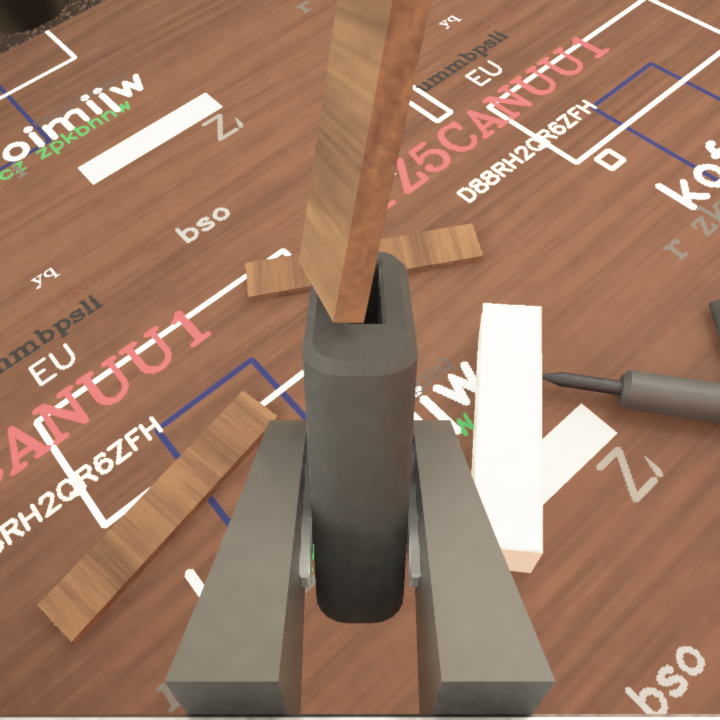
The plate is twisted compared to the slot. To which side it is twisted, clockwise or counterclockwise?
Counterclockwise
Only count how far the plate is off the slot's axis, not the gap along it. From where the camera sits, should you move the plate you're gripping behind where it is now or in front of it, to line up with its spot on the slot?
Behind
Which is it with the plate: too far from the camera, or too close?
Too close to the camera, 5.3 mm.
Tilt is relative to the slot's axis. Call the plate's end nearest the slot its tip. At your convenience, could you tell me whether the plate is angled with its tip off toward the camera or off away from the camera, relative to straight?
Toward
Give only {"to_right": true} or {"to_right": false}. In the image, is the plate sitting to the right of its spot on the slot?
{"to_right": false}
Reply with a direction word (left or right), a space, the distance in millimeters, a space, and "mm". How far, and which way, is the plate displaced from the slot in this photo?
left 4.9 mm
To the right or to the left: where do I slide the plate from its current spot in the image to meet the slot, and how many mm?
To the right, 4.9 mm
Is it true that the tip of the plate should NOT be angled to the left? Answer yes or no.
yes
